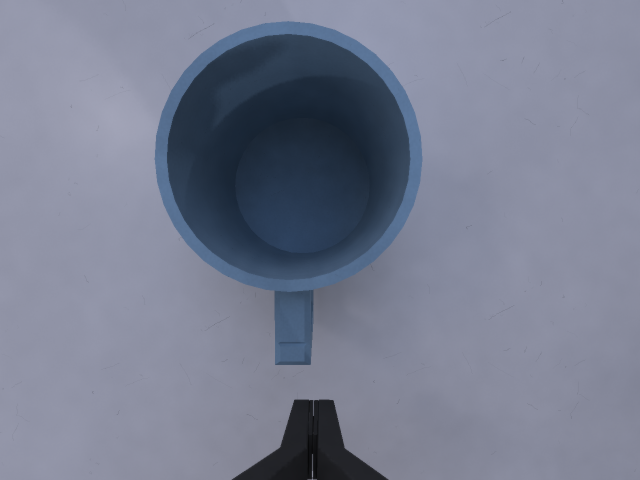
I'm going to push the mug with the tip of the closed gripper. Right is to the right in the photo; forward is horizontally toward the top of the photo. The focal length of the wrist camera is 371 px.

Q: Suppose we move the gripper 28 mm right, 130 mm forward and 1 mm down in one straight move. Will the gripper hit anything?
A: Yes

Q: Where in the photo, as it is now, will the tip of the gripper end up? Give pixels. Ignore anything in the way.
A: [400, 16]

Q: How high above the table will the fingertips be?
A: 78 mm

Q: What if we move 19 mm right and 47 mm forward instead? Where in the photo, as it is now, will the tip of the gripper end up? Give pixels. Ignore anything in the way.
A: [372, 279]

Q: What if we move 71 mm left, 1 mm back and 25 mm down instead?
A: [137, 388]

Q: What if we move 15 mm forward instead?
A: [312, 373]

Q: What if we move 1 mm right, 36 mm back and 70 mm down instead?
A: [317, 413]
